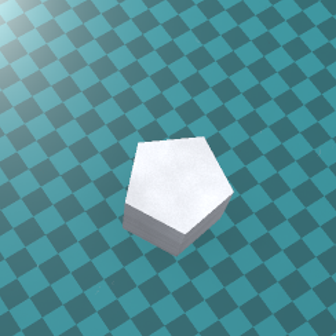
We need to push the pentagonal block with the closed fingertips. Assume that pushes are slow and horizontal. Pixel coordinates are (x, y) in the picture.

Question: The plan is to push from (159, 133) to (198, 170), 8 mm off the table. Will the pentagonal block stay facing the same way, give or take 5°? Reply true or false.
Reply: false
